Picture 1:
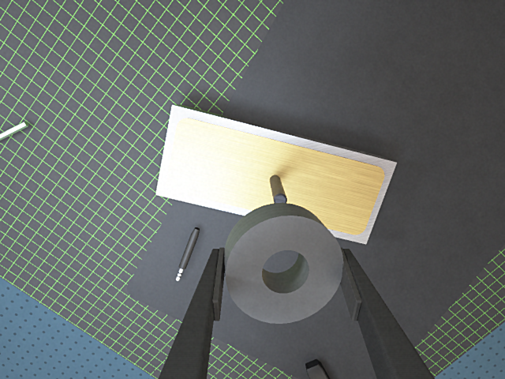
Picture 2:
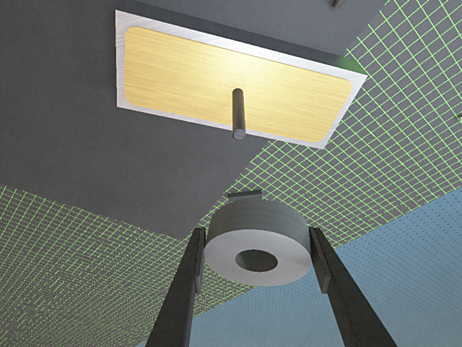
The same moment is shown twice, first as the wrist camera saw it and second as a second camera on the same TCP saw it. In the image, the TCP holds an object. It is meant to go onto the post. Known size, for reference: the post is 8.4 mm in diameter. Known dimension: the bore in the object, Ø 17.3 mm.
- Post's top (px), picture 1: (280, 200)
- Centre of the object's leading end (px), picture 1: (277, 253)
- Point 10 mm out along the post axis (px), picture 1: (281, 205)
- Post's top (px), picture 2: (239, 135)
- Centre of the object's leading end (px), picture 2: (258, 230)
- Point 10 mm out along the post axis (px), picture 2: (239, 145)
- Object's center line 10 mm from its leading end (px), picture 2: (256, 251)
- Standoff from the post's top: 69.5 mm
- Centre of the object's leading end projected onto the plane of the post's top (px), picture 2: (250, 135)
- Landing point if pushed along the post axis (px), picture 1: (269, 201)
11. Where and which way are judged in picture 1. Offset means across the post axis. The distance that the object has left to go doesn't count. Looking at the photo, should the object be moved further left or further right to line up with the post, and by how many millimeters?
Further right, 6.8 mm
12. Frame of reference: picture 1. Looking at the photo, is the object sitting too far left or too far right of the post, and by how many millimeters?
Too far left, 6.8 mm
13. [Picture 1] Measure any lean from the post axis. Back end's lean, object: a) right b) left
a
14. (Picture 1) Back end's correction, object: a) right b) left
b
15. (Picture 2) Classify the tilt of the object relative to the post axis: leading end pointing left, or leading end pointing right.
Right
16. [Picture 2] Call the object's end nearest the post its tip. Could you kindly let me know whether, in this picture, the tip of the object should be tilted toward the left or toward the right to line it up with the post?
The tip should be tilted toward the left.
